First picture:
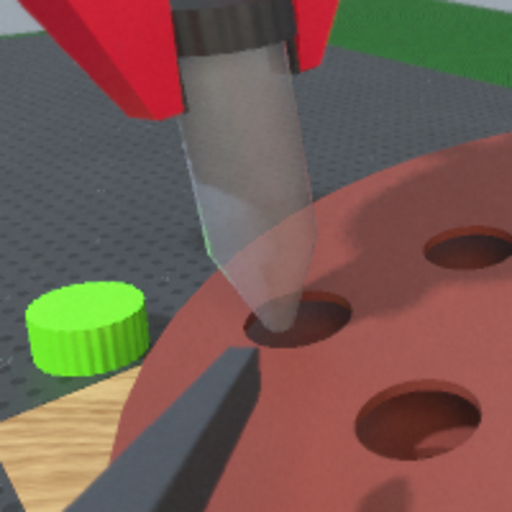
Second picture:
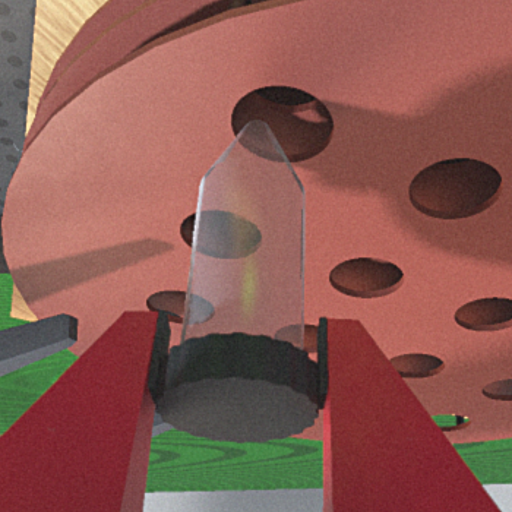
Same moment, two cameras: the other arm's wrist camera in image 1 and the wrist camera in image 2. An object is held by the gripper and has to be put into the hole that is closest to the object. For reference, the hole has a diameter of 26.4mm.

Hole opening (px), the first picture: (298, 318)
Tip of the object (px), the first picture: (280, 325)
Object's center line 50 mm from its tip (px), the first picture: (240, 125)
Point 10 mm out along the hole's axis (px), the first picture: (292, 283)
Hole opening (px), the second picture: (282, 126)
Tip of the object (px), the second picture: (257, 129)
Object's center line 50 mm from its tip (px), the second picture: (246, 292)
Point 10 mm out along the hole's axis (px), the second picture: (279, 156)
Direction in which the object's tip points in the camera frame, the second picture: [0.00, -0.85, 0.52]
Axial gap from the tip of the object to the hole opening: 1.6 mm
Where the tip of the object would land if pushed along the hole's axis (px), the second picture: (258, 125)
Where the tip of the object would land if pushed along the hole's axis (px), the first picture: (281, 330)
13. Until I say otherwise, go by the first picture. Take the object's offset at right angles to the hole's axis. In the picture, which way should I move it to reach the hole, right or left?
right
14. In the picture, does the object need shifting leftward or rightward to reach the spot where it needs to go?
It needs shifting rightward.
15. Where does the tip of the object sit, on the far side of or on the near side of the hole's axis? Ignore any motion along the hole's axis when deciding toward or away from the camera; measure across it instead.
Near side
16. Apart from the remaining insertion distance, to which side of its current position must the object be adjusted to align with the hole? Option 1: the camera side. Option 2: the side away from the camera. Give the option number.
2
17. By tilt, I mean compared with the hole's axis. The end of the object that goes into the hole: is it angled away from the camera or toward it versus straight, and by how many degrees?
Toward the camera, 4°
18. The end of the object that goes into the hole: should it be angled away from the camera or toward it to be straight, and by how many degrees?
Away from the camera, 4°
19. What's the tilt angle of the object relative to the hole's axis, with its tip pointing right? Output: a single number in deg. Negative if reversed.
0
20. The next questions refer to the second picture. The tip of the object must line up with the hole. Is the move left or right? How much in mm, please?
Right, 6.2 mm
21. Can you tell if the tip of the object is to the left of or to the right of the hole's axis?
Left
